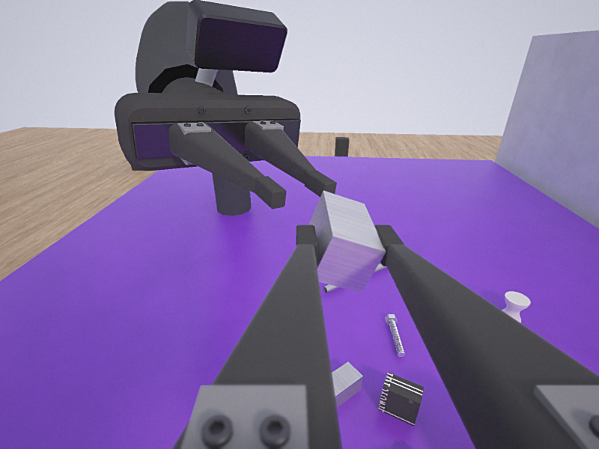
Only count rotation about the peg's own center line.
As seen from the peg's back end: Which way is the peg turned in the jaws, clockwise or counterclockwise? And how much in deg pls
Clockwise, 19 degrees

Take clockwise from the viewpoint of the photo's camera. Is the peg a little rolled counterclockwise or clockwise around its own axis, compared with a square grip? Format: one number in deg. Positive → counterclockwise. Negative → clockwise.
-19
